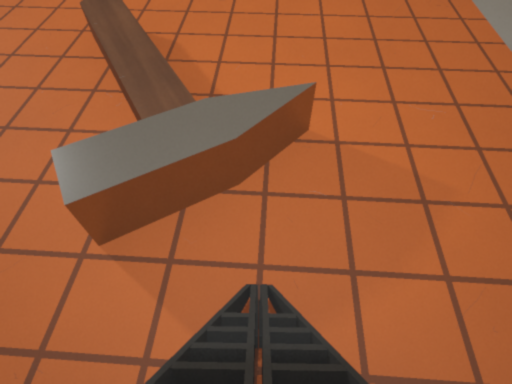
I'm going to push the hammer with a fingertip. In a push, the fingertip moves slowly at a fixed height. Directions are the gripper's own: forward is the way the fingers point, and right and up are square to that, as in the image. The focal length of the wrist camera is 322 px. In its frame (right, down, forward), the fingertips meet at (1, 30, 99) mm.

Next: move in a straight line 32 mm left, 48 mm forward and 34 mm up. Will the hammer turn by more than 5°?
No.

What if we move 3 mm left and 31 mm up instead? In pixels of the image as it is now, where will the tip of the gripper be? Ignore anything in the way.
(249, 192)
